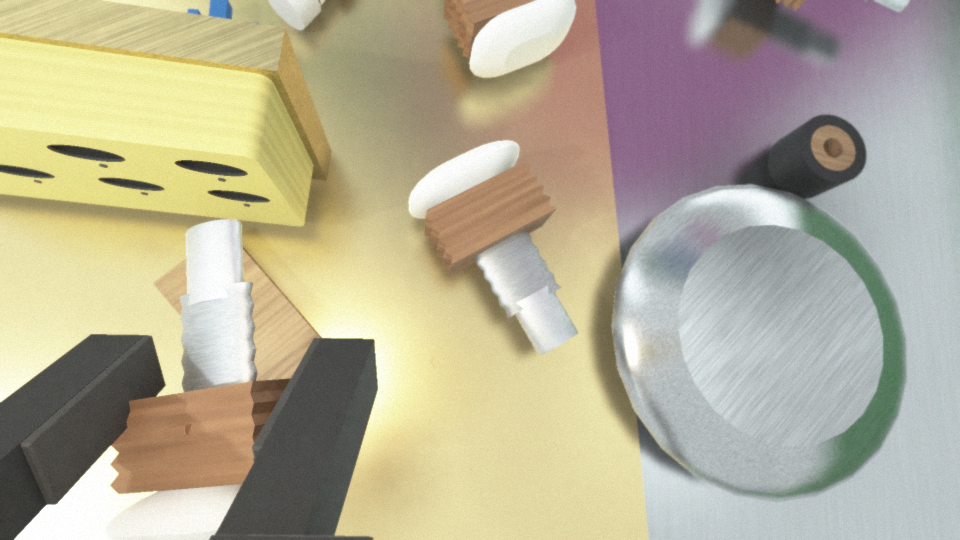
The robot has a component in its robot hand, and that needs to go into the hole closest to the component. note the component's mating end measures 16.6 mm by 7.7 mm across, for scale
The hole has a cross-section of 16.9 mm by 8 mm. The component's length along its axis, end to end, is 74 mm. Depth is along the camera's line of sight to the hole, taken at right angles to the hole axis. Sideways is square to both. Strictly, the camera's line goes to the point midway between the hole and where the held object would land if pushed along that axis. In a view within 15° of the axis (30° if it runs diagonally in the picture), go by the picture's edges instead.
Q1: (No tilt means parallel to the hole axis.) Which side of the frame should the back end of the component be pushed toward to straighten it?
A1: Left
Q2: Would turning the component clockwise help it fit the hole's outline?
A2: Yes.
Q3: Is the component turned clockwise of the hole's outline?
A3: No.
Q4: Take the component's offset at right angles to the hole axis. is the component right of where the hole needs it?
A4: yes
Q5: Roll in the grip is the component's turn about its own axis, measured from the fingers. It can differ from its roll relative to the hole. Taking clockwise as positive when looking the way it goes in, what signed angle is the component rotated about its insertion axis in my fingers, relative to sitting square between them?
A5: -20.3°
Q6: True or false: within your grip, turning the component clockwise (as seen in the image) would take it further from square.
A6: False
